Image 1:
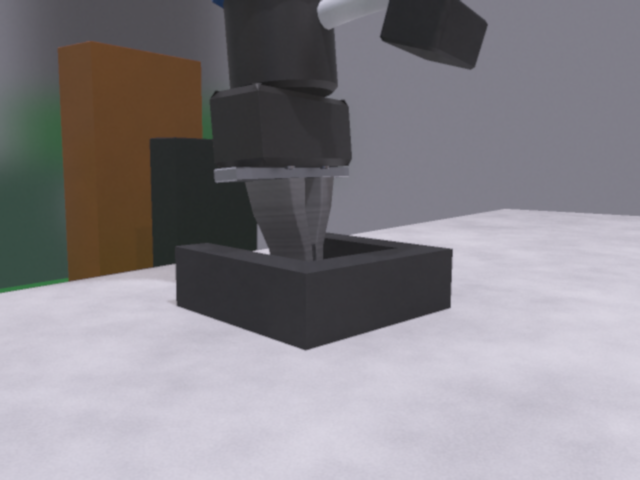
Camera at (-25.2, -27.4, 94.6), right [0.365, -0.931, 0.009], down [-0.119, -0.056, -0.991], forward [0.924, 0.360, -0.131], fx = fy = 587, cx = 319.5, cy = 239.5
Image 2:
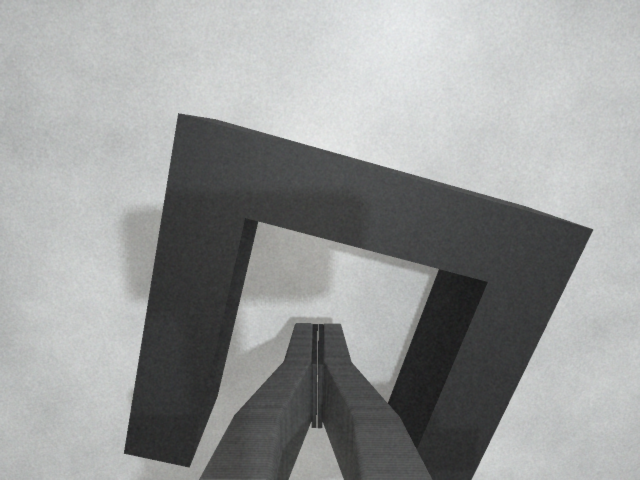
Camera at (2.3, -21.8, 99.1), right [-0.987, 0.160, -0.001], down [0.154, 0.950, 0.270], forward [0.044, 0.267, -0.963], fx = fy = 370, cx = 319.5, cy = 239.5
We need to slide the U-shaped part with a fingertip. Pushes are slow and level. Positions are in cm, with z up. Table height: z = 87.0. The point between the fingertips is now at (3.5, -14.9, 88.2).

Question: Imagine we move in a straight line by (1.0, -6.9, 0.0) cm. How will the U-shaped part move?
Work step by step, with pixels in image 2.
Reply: The push goes from (317, 352) to (245, 147).
In image 2, it goes mostly up.
The center of mass is at (343, 296). Projected to the push's height, it's at (342, 291).
The push's line passes left of the center of mass.
Pushing up, left of the center of mass, turns it clockwise.
Answer: It slides, and turns clockwise by about 5° (seen from above).
